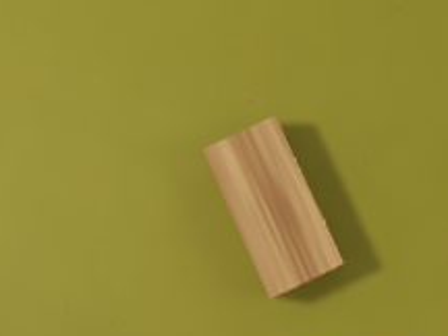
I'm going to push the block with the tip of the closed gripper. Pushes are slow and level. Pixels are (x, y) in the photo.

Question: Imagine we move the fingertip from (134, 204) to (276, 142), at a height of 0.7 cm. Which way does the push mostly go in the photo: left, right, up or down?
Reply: right

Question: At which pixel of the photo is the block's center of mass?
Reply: (274, 207)

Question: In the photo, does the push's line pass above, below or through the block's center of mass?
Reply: Above it

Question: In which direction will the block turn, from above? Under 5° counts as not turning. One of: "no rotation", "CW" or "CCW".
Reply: CW
